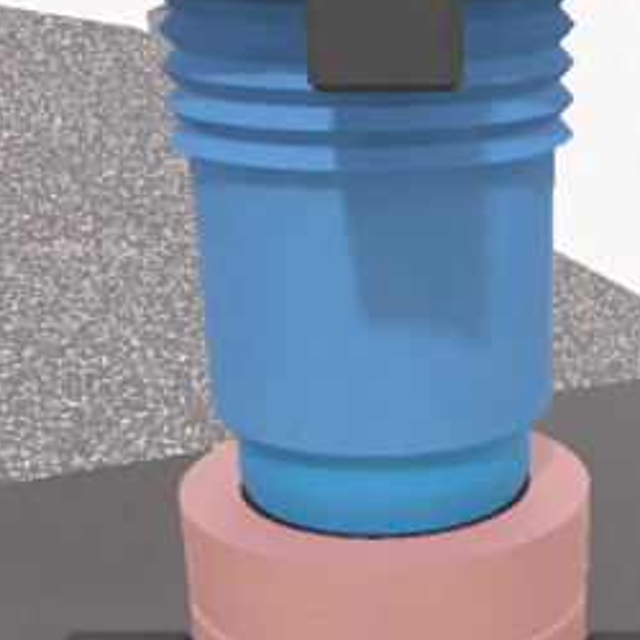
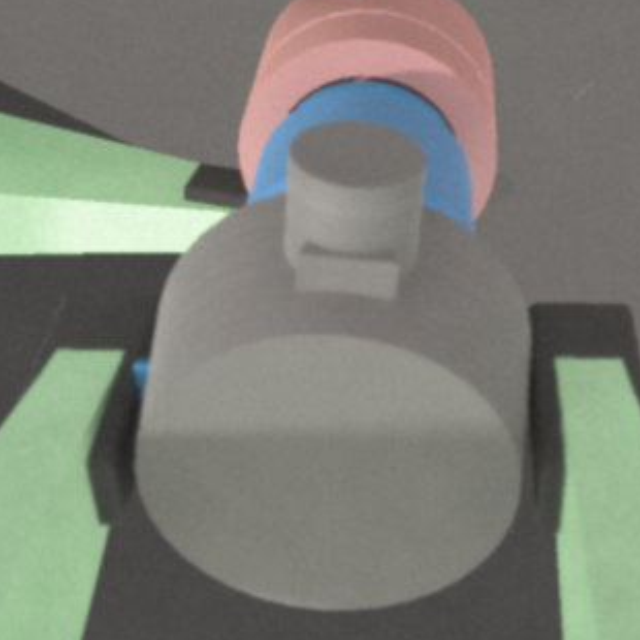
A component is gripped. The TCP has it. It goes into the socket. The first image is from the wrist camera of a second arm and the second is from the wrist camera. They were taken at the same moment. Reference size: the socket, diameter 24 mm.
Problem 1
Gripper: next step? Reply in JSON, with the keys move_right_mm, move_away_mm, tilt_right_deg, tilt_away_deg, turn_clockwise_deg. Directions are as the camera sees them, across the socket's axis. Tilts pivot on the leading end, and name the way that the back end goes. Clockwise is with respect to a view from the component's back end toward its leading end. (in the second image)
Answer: {"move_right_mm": 0.0, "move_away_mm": 0.0, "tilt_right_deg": 0, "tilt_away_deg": 0, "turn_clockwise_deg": 0}
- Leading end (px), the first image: (385, 477)
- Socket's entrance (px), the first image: (385, 479)
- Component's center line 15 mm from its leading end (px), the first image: (379, 299)
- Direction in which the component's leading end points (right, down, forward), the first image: [0.00, 0.89, 0.46]
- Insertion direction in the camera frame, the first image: [0.00, 0.89, 0.46]
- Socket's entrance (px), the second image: (368, 160)
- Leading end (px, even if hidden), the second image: (367, 160)
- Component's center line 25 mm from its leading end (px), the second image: (354, 270)
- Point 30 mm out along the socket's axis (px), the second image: (351, 295)
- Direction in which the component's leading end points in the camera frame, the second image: [0.00, -0.60, 0.80]
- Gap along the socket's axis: 0 mm
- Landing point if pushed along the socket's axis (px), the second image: (368, 160)
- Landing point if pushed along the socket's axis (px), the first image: (385, 479)
